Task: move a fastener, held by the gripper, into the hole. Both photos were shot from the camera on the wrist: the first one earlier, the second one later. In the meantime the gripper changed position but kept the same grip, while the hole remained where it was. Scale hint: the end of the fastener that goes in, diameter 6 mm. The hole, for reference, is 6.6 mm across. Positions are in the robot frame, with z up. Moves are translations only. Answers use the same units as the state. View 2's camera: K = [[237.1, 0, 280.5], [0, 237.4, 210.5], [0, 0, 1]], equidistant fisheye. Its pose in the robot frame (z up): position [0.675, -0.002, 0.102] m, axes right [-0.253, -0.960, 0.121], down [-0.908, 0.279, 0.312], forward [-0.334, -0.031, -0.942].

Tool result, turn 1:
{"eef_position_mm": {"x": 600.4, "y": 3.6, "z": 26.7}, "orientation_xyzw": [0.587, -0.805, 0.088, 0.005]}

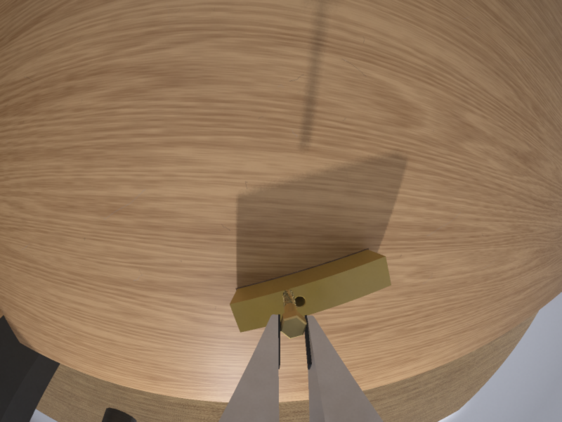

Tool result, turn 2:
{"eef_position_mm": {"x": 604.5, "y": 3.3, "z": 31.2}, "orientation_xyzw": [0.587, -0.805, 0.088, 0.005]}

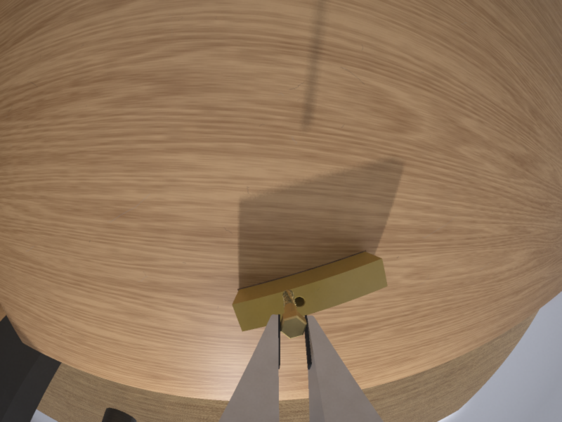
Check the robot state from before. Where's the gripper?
{"x": 604.5, "y": 3.3, "z": 31.2}

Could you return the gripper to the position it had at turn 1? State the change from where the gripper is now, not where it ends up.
{"x": -4.1, "y": 0.3, "z": -4.5}

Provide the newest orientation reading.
[0.587, -0.805, 0.088, 0.005]
